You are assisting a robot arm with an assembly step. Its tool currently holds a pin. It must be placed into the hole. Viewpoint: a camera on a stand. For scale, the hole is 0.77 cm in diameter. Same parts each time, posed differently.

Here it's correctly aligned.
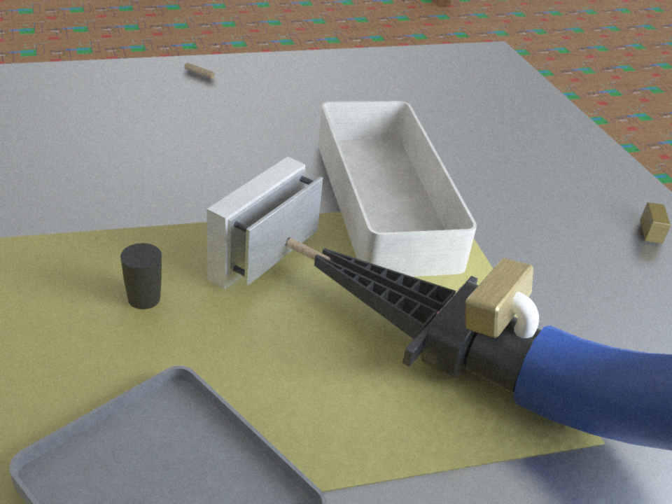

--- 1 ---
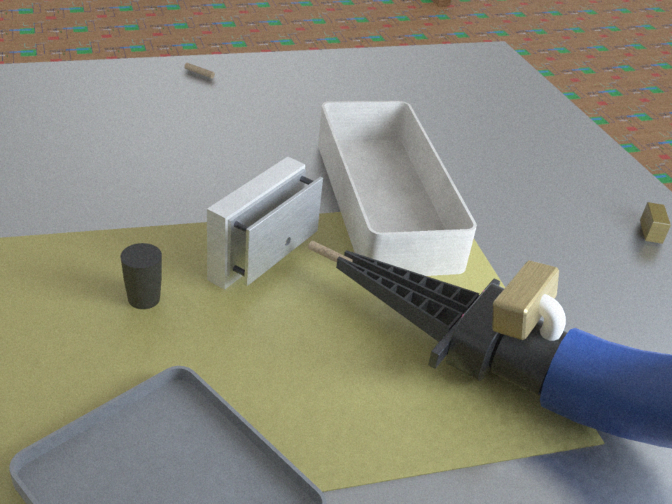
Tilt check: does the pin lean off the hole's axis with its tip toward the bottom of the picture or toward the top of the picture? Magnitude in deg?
Down, 1°
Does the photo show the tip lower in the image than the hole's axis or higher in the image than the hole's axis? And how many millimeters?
Higher, 6 mm
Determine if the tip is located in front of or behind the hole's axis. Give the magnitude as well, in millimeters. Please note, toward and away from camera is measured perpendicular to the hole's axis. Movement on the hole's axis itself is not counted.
Behind, 5 mm
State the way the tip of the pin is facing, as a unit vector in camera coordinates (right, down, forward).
[-0.83, -0.40, 0.39]

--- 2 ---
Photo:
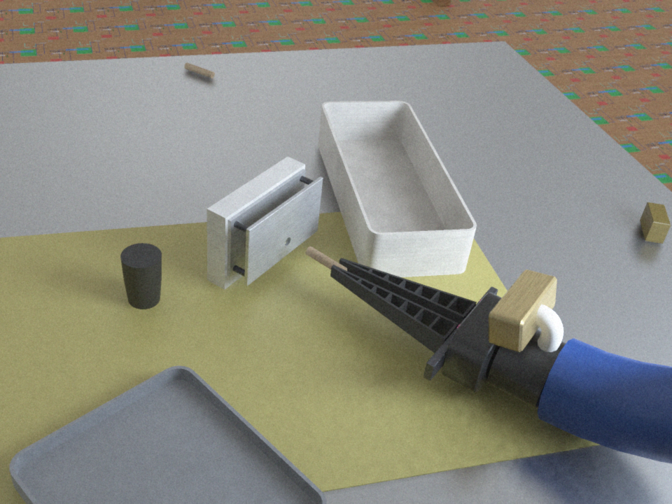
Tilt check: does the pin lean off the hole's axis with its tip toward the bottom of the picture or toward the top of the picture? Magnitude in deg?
Up, 4°
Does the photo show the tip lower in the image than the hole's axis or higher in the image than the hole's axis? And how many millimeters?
Higher, 1 mm
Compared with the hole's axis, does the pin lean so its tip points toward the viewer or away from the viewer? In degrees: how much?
Away, 8°
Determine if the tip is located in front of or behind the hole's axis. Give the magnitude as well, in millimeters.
In front, 1 mm
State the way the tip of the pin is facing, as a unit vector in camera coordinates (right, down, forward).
[-0.74, -0.44, 0.51]
